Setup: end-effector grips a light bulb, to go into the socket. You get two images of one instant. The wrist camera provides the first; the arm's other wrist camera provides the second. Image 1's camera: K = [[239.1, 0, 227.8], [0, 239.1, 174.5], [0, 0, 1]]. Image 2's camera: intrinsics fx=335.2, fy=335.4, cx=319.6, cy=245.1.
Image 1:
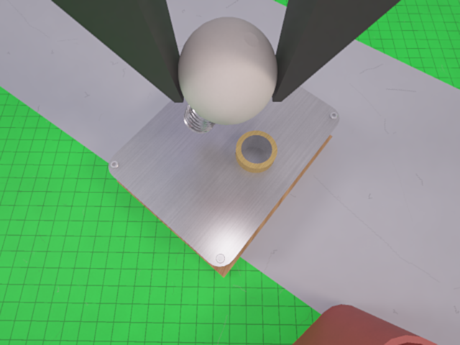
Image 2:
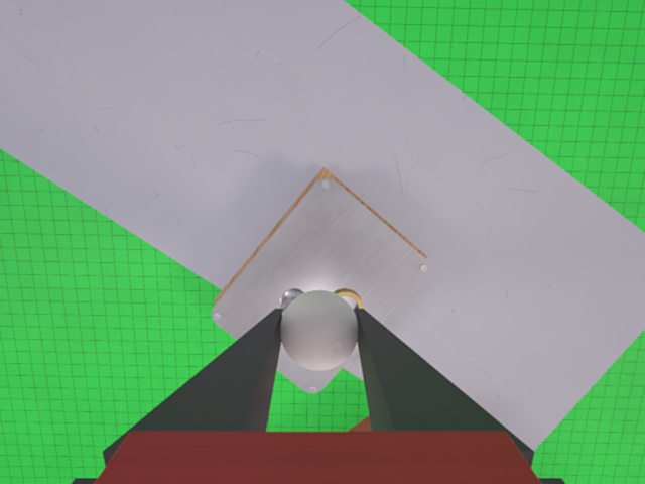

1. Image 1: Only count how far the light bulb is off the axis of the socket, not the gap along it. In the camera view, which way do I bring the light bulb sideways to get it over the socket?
To the right

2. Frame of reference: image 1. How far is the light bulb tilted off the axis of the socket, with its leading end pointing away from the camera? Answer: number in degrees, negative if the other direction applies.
2

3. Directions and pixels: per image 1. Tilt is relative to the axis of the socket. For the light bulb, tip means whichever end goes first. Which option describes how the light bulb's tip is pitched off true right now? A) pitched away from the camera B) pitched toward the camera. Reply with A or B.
A

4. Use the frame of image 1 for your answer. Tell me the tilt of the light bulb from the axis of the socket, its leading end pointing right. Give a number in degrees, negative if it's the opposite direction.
-24

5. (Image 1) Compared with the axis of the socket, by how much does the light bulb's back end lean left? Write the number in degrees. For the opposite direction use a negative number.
-24

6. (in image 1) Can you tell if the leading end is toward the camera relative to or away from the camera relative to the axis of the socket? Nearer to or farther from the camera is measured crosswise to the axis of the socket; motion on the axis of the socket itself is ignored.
away

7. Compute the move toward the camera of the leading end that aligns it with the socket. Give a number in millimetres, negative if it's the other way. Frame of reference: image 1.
10.8

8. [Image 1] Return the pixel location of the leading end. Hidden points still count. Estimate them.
[198, 119]

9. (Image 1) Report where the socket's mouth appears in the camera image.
[256, 149]

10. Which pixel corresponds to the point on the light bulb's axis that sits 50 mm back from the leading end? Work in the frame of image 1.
[240, 56]

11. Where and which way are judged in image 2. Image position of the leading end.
[292, 301]

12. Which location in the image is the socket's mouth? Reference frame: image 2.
[345, 310]

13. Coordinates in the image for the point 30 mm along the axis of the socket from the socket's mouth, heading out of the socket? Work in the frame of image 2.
[349, 329]

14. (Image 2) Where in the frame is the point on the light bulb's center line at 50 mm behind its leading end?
[328, 339]

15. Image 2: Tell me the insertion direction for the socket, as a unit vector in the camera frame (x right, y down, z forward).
[0.00, -0.17, 0.99]

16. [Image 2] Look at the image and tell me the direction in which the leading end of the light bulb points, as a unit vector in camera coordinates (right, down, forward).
[-0.40, -0.20, 0.89]

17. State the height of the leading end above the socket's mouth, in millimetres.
14.5 mm

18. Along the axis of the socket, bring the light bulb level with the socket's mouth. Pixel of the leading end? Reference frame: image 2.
[294, 293]

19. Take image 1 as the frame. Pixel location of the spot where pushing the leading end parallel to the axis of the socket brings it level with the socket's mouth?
[201, 132]
